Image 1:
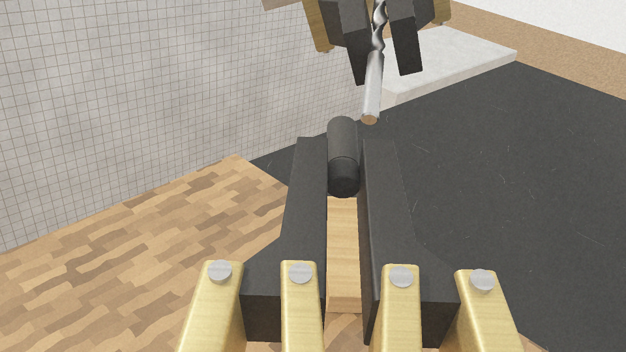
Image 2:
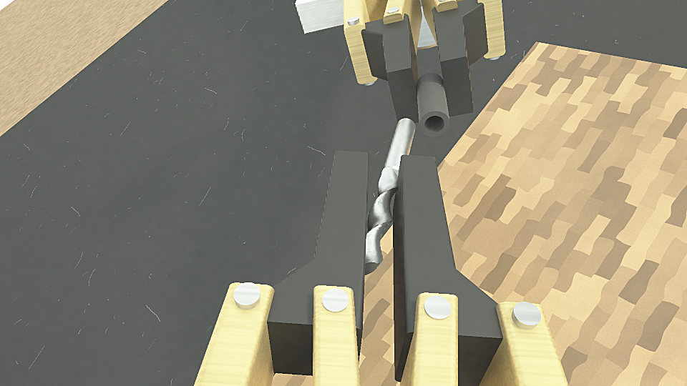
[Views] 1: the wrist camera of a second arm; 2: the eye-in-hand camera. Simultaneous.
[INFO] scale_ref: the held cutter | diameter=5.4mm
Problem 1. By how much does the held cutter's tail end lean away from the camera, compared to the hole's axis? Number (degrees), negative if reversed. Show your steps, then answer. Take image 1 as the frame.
Leading end at (369,119)
50 mm back along its center line: (380,15)
If it were straight, that would be at (362,32)
The difference has a component of 16.4 px nearer to the camera
At about 2.56 px/mm, that's 16.4 / 2.56 = 6.4 mm
Its tail end leans asin(6.4 / 50) = 7° that way, so its leading end points further from the camera
So: -7
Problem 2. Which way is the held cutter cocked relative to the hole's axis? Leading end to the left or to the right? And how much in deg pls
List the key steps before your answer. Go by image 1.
Leading end at (369,119)
50 mm back along its center line: (380,15)
If it were straight, that would be at (362,32)
The difference has a component of 18.7 px to the right
At about 2.81 px/mm, that's 18.7 / 2.81 = 6.7 mm
Its tail end leans asin(6.7 / 50) = 8° that way, so its leading end points to the left
So: Left, 8°
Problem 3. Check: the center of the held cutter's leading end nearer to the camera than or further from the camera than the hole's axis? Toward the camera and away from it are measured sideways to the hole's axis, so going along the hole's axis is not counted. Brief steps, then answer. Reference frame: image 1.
Image 1: leading end at (369,119), hole at (341,127)
Image 2: leading end at (406,126), hole at (434,124)
Let g be the gap along the axis, d the offset away from image 1's camera, and s the offset to the right in image 1
s ≈ 8.1 mm
In image 1 it looks 2.0 mm out along the axis: 0.65 g - 0.76 d + 0.03 s = 2.0
In image 2 it looks -0.6 mm out along the axis: 0.54 g + 0.84 d - 0.06 s = -0.6
Solving: g = 1.5 mm, d = -1.1 mm
So: Nearer
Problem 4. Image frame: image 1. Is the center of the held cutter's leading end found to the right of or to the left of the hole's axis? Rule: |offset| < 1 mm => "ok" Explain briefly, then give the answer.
Leading end at (369,119), hole at (341,127)
Gap along the axis ≈ 1.5 mm
Pushed straight in, it lands at (369,123)
Its miss has a component of 28.1 px to the right
Scale that way ≈ 3.45 px/mm
Offset = 28.1 / 3.45 = 8.1 mm
So: Right
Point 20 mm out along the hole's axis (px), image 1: (341,87)
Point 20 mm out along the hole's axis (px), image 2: (439,165)
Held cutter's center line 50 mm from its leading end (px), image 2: (377,228)
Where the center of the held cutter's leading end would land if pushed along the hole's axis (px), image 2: (406,123)
